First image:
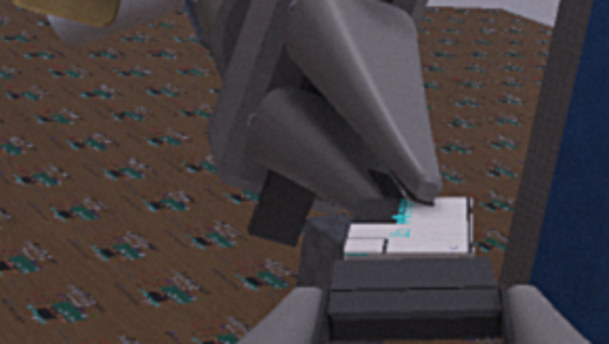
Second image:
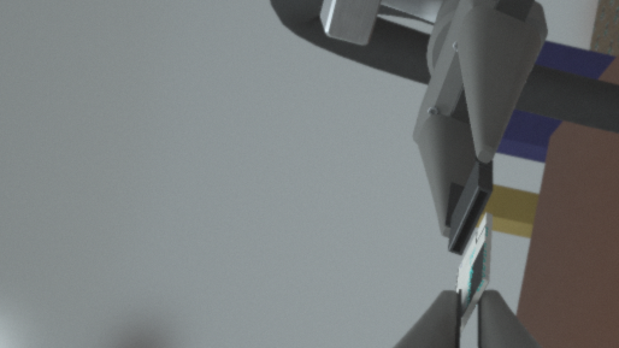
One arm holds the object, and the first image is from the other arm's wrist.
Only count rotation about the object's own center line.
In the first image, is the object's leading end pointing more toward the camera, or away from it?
Toward

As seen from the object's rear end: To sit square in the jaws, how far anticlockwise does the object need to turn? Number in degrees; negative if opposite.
22

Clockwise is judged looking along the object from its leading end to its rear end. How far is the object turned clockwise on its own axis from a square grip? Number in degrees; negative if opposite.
-22

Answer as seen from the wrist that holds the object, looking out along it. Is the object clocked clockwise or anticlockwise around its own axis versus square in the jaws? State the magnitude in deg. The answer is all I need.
22° clockwise

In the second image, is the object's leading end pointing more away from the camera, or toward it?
Away
